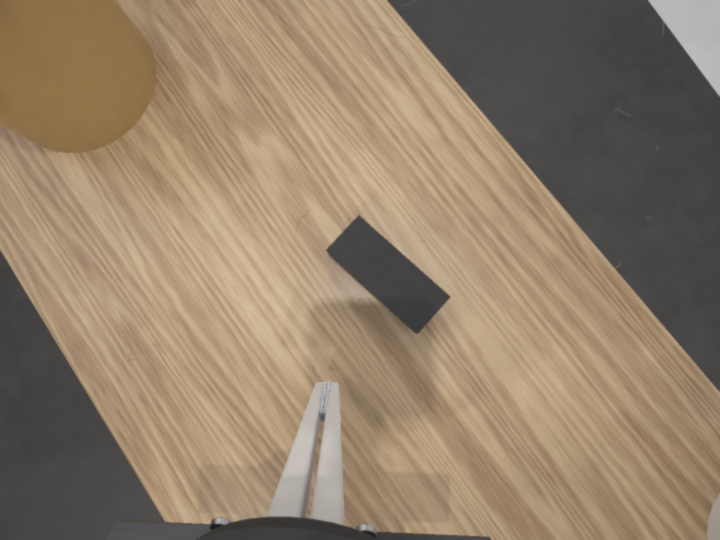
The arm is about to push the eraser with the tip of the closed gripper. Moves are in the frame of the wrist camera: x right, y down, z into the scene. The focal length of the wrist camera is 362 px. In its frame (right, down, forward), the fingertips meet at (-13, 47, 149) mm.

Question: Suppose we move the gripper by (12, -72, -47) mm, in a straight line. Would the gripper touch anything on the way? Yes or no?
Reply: No
